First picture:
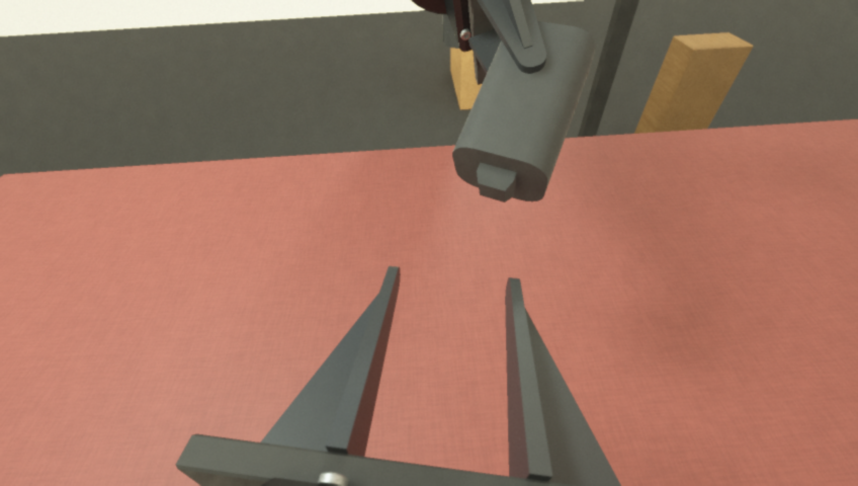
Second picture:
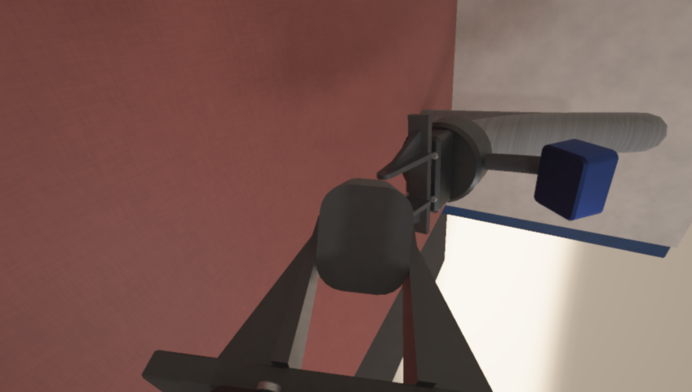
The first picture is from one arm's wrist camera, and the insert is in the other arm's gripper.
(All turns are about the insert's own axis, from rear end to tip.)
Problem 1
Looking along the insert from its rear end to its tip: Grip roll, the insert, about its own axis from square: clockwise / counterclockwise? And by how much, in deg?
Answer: 0°
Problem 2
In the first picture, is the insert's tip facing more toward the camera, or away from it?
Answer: toward
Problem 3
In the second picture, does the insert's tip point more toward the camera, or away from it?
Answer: away
